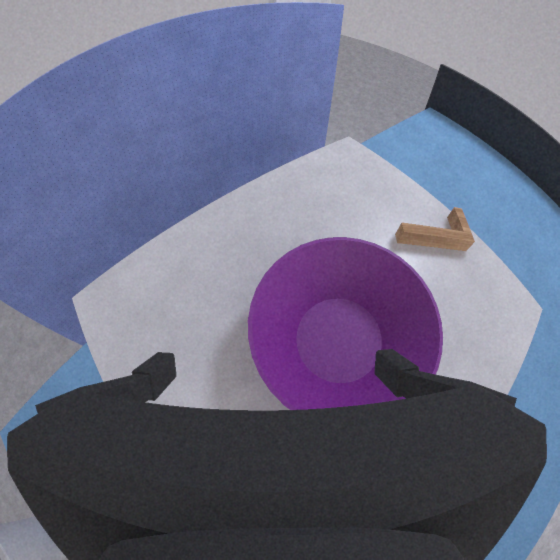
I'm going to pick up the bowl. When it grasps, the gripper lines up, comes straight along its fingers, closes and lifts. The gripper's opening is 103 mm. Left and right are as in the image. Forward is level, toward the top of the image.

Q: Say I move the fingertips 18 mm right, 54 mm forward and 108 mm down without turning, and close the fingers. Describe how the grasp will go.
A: It swings in the fingers, since they grip too far from its center of mass.

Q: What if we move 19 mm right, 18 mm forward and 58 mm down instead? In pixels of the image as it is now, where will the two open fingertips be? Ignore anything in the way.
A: (231, 356) and (370, 352)

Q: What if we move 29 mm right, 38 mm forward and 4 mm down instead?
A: (236, 303) and (408, 299)

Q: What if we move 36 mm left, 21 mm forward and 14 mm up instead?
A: (112, 315) and (308, 317)

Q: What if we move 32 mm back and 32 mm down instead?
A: (190, 425) and (360, 422)

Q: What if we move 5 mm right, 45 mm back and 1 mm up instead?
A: (179, 452) and (389, 446)

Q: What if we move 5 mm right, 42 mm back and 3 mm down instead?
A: (182, 446) and (386, 441)

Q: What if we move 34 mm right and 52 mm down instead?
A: (250, 380) and (393, 372)

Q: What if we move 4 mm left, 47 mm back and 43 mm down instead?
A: (189, 445) and (350, 444)
